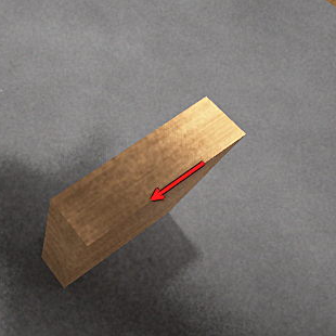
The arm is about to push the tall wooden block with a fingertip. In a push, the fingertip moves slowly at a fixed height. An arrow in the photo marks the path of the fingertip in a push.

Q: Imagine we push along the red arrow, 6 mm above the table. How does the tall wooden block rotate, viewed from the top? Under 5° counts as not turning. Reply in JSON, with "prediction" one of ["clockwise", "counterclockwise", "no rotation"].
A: {"prediction": "no rotation"}
